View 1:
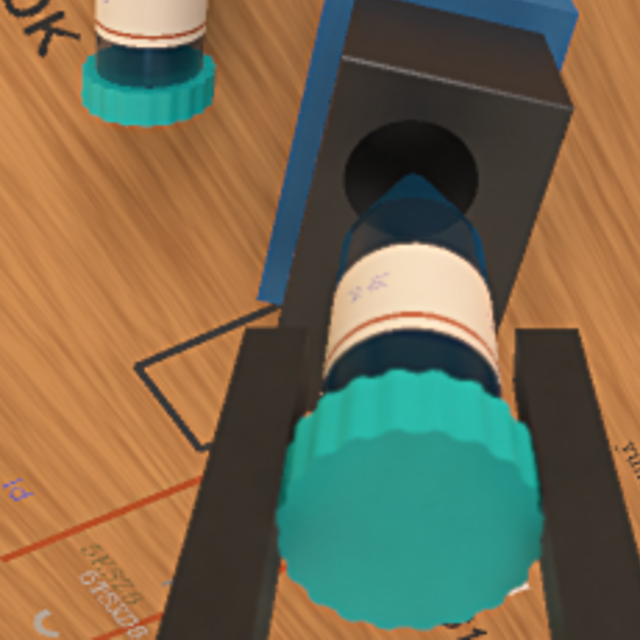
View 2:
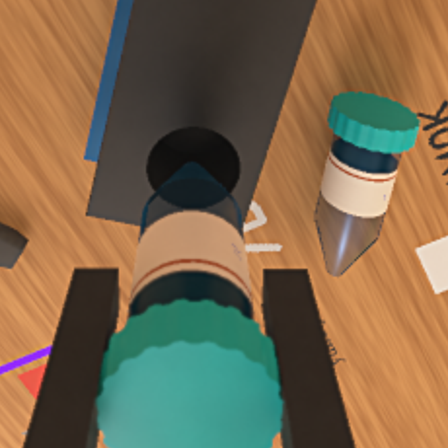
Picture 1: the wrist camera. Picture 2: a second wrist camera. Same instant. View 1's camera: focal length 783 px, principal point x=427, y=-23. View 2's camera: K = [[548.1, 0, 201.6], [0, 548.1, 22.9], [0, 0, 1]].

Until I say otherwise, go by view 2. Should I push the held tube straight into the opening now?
Yes. It's lined up and straight, so slide it straight in.
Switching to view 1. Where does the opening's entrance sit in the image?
x=411, y=180
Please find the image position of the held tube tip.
x=413, y=187
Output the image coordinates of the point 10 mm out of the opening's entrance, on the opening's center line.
x=410, y=211
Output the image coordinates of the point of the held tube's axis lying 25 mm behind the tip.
x=412, y=274
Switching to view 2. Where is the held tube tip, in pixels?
x=192, y=171
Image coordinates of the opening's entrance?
x=193, y=169
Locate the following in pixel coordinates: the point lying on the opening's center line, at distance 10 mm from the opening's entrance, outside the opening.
x=193, y=190
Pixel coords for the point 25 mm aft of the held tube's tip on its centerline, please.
x=191, y=232
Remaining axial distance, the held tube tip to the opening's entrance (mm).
1.8 mm
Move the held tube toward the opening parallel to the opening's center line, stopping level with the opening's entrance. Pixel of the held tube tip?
x=192, y=167
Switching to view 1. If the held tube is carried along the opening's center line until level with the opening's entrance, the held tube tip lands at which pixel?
x=413, y=182
